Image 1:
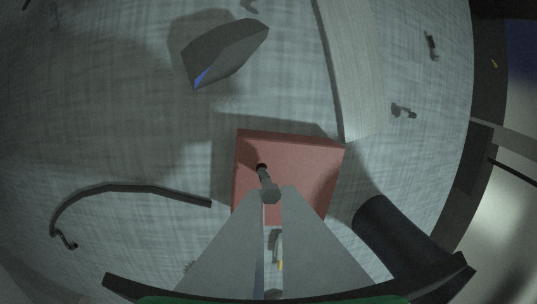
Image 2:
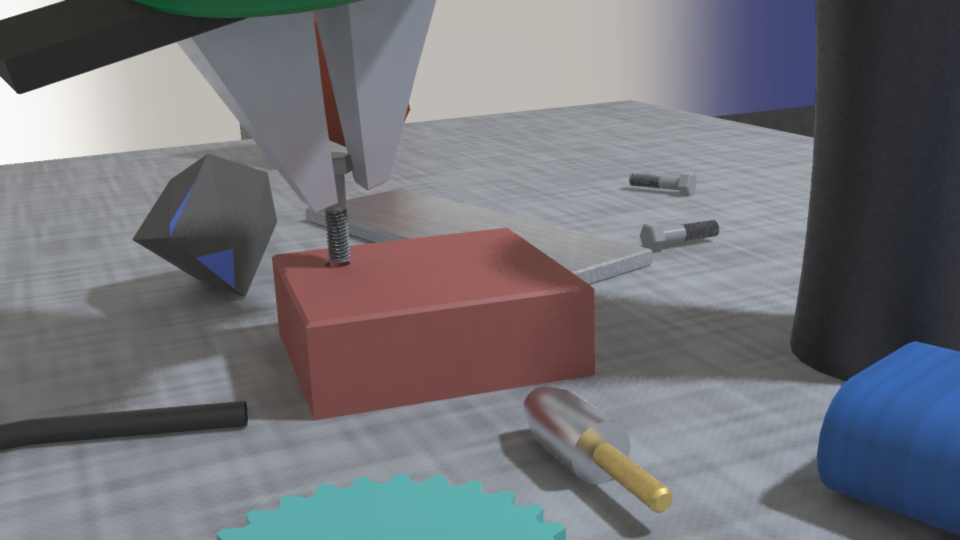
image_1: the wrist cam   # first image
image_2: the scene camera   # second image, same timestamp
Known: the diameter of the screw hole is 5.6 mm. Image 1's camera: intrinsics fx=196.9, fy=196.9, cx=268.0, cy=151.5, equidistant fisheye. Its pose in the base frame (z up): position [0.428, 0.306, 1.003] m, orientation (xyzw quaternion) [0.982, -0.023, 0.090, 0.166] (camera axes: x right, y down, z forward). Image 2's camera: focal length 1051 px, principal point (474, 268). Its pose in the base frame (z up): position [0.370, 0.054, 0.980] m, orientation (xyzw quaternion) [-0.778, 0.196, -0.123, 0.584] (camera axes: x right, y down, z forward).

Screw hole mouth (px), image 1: (261, 168)
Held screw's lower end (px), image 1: (262, 171)
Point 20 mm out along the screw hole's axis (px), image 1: (269, 188)
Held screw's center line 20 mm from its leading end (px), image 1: (270, 192)
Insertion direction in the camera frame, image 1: [-0.18, -0.32, 0.93]
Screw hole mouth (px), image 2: (337, 263)
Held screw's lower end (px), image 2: (339, 259)
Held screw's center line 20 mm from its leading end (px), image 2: (332, 169)
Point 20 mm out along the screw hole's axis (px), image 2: (330, 174)
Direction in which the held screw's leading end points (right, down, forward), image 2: [0.04, 0.96, 0.29]
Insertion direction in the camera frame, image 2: [0.04, 0.96, 0.29]
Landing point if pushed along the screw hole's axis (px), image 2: (340, 265)
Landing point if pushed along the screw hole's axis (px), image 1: (261, 170)
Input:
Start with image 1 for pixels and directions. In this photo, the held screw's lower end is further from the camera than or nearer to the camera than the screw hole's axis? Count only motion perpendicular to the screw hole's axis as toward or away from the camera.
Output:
Further
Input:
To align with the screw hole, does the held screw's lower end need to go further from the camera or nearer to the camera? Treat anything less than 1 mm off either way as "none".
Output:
Nearer
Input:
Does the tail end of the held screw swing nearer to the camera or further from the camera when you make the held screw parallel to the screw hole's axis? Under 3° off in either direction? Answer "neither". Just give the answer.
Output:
neither
